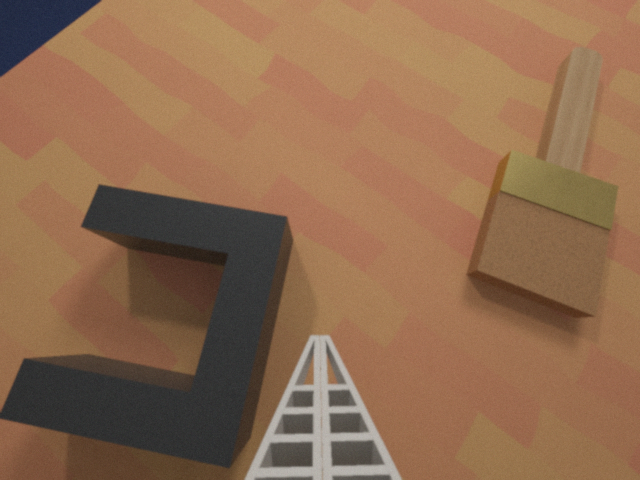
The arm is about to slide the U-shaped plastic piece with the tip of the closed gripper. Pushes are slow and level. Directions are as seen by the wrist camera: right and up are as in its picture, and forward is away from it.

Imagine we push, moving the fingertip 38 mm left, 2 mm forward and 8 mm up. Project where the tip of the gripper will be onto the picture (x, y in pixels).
(230, 320)

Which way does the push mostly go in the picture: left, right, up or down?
left

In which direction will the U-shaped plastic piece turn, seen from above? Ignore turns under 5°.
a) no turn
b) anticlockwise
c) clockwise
a
